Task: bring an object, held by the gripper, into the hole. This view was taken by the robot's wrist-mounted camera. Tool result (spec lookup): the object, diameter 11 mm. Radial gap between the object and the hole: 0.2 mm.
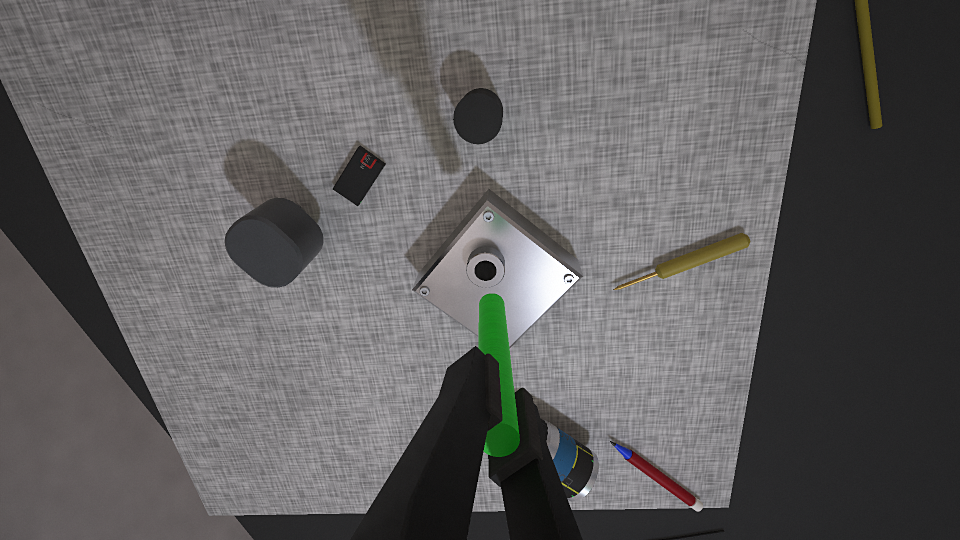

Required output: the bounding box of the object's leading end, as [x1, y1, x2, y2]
[478, 293, 504, 316]

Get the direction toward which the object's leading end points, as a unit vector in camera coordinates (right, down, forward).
[0.00, -0.35, 0.94]

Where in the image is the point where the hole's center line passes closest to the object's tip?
(480, 312)

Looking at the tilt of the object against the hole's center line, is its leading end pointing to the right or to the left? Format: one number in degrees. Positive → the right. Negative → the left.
-3

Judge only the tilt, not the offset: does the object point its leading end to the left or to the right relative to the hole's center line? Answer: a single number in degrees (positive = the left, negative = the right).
3

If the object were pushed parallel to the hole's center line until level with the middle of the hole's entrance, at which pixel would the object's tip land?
(494, 263)

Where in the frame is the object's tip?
(491, 305)

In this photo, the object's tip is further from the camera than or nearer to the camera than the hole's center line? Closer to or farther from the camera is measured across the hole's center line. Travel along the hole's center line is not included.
nearer

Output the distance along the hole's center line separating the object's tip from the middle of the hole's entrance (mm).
42.9 mm

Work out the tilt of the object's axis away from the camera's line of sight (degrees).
25°

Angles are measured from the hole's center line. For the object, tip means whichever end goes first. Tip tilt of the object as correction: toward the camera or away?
As correction, the tip should be tilted 5° toward the camera.

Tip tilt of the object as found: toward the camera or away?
As found, the tip is tilted 5° away from the camera.

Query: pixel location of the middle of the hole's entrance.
(485, 270)

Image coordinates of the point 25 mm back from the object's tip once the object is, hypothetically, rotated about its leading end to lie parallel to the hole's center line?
(489, 337)

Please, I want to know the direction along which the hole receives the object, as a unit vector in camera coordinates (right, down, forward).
[0.06, -0.42, 0.90]
